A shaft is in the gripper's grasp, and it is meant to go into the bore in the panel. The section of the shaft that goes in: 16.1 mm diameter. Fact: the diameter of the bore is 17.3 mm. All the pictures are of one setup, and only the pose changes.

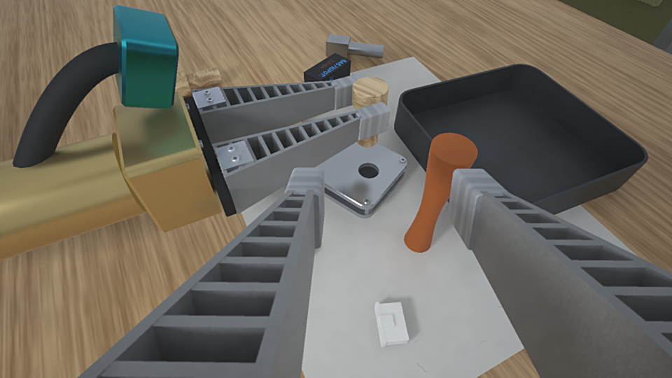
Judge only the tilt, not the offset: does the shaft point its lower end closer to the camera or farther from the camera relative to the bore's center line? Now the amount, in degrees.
closer, 3.4 degrees

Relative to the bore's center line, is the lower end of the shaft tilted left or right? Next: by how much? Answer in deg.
right, 2.7 degrees

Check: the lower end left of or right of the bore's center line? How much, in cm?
left, 0.4 cm

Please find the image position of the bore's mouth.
(368, 170)

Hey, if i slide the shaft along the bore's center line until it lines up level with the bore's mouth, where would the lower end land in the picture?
(363, 166)

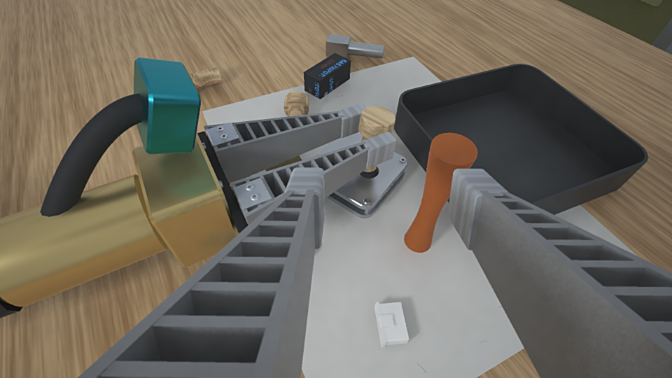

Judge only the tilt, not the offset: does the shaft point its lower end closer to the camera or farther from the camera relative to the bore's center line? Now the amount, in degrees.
closer, 6.3 degrees

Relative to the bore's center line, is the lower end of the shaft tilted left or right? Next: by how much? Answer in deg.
left, 4.5 degrees

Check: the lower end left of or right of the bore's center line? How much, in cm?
left, 0.2 cm

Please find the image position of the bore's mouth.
(368, 170)

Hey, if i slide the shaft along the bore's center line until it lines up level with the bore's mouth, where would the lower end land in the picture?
(365, 173)
